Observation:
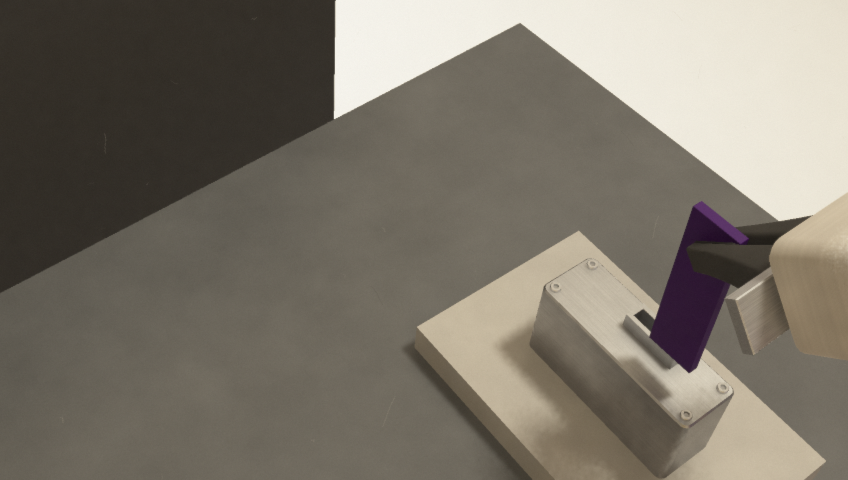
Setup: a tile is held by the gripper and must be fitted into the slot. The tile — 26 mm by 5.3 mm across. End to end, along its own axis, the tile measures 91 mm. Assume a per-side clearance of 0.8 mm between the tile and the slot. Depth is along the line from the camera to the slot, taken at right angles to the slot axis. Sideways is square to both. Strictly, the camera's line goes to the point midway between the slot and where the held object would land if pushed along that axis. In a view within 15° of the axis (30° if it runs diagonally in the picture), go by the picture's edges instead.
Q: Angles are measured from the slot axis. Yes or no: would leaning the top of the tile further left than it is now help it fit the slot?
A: no

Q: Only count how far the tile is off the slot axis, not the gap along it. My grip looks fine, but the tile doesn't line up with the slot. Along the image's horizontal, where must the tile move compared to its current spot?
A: To the left of it.

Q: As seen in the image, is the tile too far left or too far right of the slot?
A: Too far right

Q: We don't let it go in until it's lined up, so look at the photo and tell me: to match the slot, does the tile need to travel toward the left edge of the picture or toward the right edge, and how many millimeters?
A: Toward the left edge, 10 mm

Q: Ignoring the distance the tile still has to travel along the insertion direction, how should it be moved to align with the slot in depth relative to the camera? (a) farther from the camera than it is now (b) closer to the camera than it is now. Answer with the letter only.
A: a

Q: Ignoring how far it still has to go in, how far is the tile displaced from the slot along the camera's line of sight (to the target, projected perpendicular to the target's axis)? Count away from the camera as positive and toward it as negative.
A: -18 mm
